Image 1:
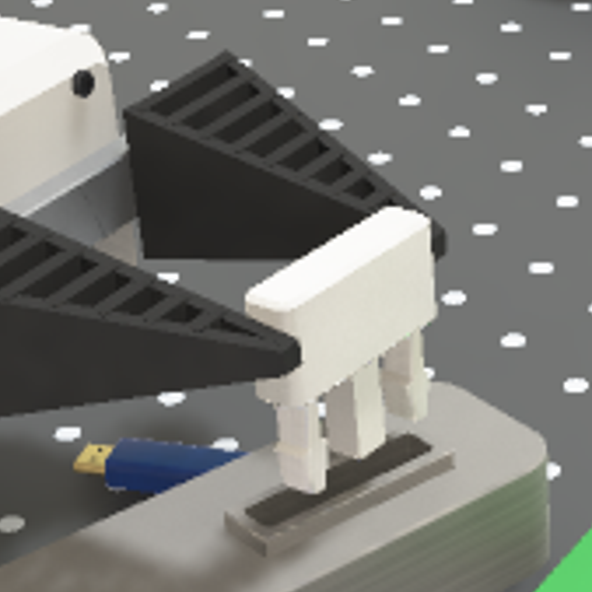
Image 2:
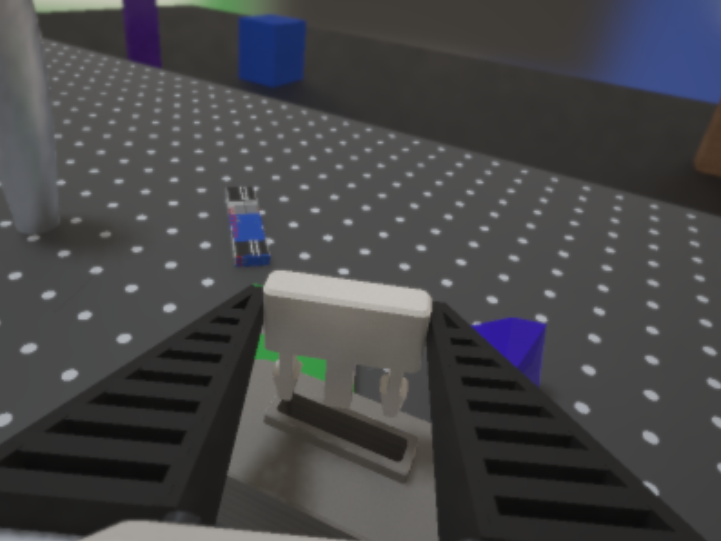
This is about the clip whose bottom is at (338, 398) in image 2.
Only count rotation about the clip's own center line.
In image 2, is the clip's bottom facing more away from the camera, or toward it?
away
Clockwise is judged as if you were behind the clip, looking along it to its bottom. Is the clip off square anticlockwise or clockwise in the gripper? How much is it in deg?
clockwise, 5 degrees
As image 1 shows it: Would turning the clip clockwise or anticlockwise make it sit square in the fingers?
anticlockwise
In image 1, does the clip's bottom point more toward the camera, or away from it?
away
